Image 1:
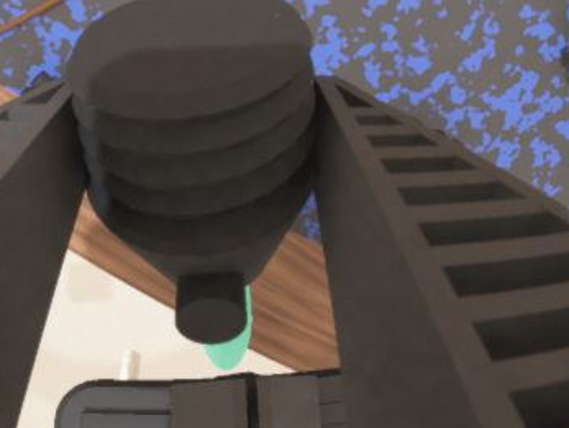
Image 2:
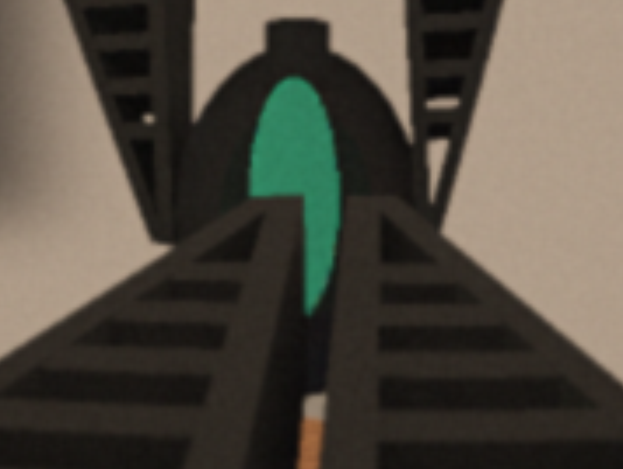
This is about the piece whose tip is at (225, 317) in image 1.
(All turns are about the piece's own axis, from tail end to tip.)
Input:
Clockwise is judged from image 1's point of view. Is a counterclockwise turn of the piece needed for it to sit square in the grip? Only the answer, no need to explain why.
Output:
no

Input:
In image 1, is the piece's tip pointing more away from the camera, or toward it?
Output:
away
